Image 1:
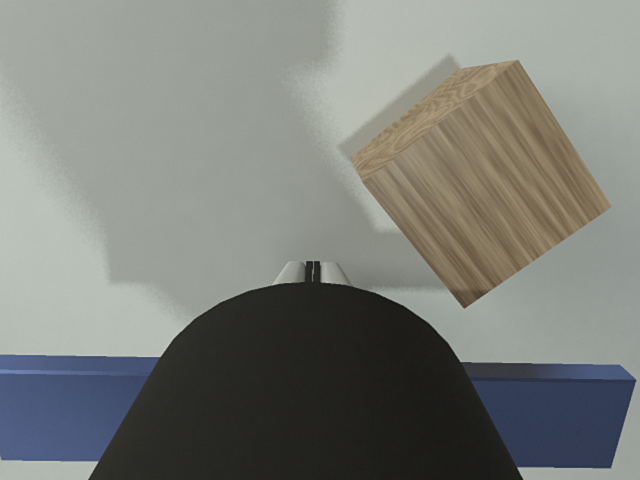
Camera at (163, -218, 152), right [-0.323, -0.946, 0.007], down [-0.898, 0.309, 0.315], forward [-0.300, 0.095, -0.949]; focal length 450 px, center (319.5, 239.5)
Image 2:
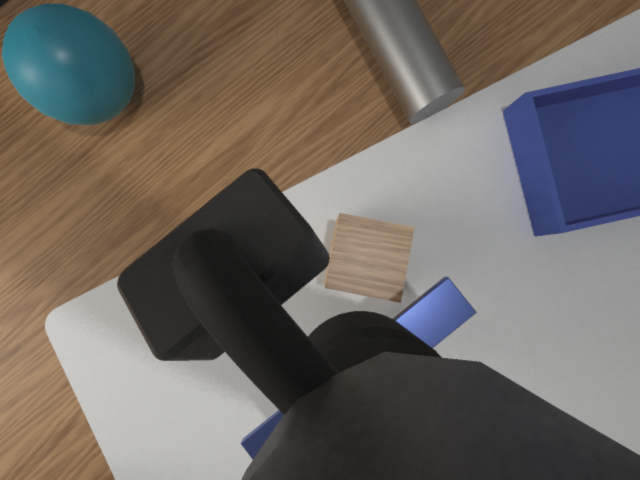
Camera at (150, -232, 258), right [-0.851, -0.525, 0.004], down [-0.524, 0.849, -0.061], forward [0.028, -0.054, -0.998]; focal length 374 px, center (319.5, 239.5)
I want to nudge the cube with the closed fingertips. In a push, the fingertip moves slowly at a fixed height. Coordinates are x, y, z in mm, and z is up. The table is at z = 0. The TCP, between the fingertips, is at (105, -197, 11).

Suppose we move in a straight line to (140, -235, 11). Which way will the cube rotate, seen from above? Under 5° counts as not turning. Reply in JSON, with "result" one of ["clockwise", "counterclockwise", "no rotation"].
{"result": "clockwise"}

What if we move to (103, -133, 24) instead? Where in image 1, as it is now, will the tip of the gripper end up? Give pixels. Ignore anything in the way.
(132, 362)

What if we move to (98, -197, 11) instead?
(319, 300)

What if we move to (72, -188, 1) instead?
(320, 353)
